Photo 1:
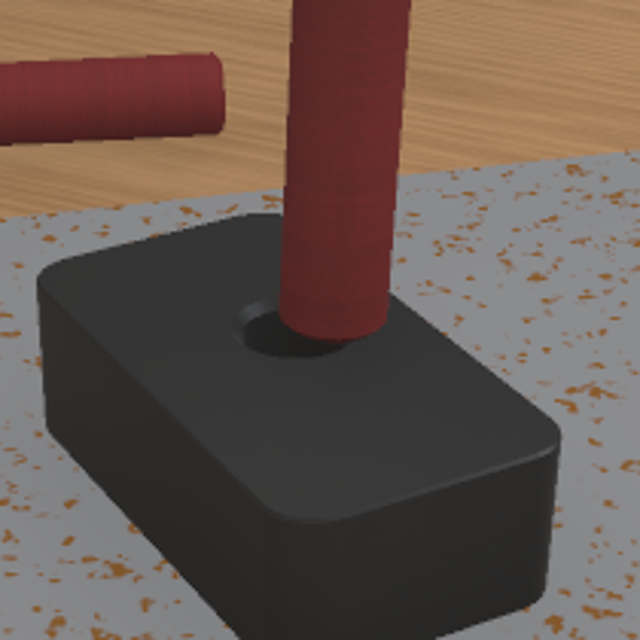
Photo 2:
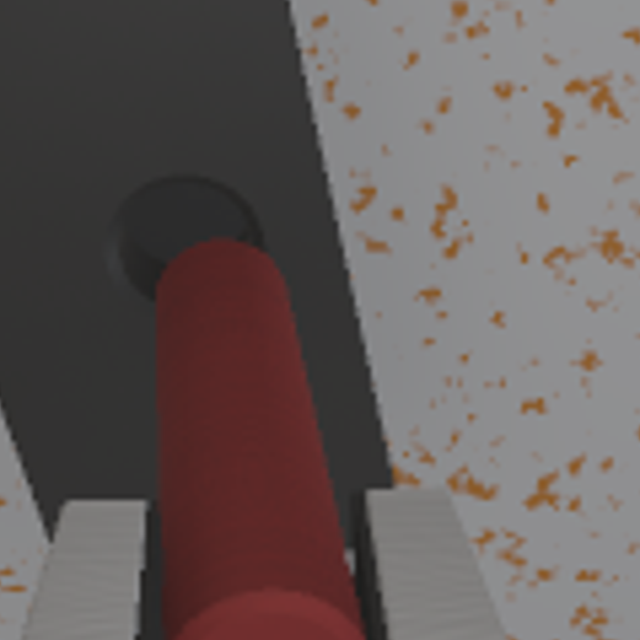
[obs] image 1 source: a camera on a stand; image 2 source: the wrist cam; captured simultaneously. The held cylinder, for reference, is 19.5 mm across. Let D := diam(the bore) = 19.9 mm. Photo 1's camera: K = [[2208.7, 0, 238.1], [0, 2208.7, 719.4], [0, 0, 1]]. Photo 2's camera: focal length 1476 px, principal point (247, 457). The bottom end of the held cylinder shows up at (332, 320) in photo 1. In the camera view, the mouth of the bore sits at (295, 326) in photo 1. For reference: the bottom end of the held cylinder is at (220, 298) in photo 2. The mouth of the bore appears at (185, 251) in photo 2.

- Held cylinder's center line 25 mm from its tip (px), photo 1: (340, 190)
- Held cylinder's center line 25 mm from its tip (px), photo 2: (230, 373)
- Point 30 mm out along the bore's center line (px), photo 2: (184, 337)
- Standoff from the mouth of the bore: 0.0036 m
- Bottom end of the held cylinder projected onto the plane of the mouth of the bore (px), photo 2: (220, 288)
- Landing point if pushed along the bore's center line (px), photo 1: (332, 338)
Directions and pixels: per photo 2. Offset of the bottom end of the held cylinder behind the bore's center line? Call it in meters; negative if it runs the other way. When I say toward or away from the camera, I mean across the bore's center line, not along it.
0.0060
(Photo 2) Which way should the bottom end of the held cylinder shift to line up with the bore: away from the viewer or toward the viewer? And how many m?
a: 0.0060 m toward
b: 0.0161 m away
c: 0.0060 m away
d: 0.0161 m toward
a
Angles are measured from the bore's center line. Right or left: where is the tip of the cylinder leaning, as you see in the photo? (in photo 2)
left
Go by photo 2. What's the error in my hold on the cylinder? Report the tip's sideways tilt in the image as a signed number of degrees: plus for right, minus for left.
-2°
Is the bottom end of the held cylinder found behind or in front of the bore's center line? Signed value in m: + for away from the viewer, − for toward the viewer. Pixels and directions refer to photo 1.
-0.0042
